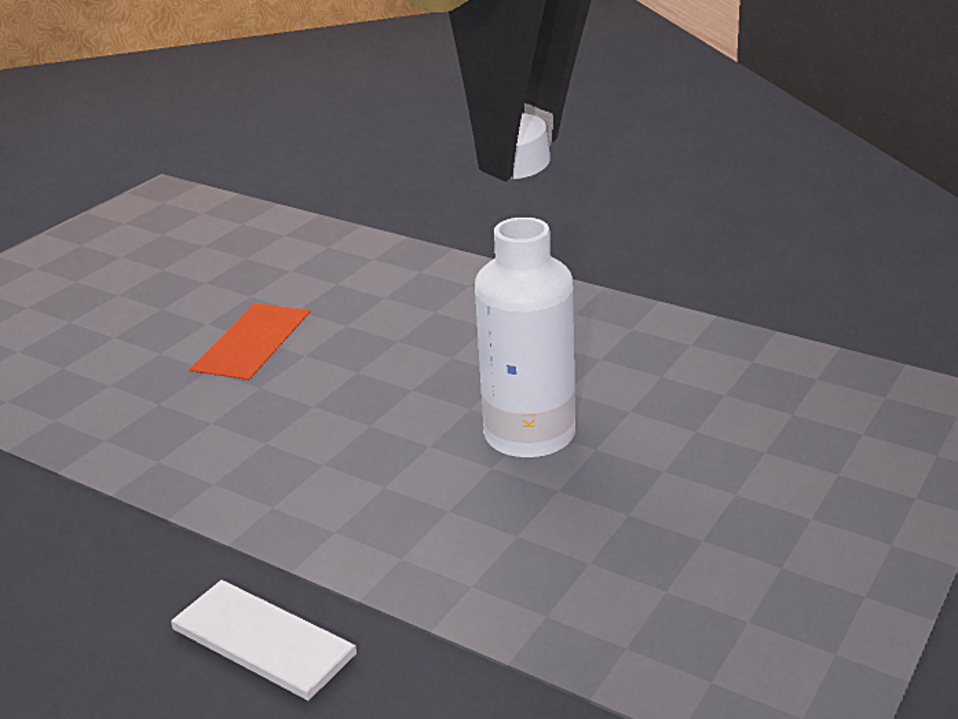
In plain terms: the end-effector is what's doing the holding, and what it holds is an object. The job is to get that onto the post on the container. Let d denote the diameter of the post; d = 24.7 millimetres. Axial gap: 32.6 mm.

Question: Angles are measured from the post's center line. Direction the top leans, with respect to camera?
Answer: Toward the camera.
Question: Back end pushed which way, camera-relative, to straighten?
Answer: Away from the camera.
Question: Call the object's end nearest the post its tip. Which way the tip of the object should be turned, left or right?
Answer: It should be turned to the left.
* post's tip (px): [521, 228]
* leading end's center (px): [517, 162]
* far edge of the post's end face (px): [521, 217]
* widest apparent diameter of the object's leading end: 65 px
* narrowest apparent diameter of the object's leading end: 33 px
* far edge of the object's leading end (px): [516, 145]
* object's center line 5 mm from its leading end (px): [516, 152]
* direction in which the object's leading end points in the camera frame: [0.12, 0.80, 0.58]
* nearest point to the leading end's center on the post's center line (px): [519, 161]
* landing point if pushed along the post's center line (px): [520, 230]
